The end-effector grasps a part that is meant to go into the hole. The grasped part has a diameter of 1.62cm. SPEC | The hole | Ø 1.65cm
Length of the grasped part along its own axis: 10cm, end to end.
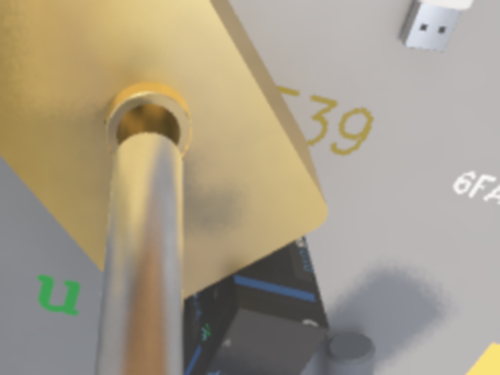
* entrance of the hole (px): (148, 134)
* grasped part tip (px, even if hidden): (147, 162)
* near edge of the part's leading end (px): (146, 134)
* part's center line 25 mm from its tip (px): (145, 226)
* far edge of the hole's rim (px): (150, 163)
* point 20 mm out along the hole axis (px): (150, 176)
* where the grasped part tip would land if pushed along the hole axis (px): (145, 118)
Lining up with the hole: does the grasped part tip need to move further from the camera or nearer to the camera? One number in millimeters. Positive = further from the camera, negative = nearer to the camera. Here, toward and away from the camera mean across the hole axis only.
4
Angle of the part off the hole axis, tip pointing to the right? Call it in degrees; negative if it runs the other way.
3.0
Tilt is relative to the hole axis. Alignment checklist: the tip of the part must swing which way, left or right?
left
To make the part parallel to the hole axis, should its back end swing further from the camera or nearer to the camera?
nearer
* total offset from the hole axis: 4 mm
